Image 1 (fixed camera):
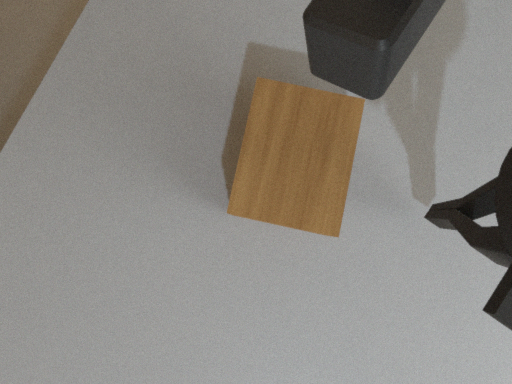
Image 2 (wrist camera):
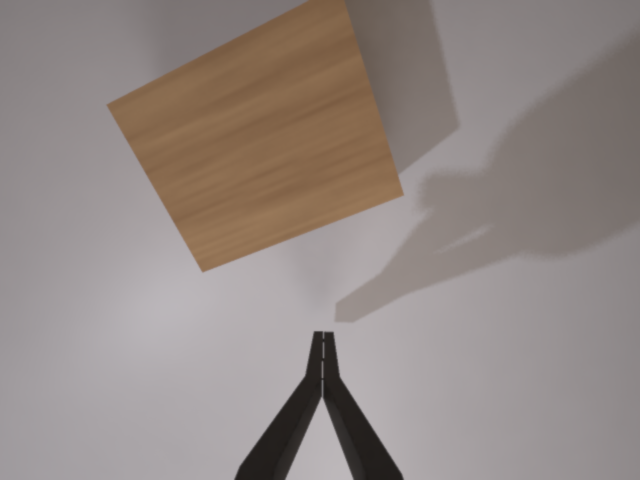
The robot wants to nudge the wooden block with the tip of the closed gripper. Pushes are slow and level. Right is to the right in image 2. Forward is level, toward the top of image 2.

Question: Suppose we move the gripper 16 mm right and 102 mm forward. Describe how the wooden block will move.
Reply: It slides, and turns counterclockwise by about 35° (seen from above).
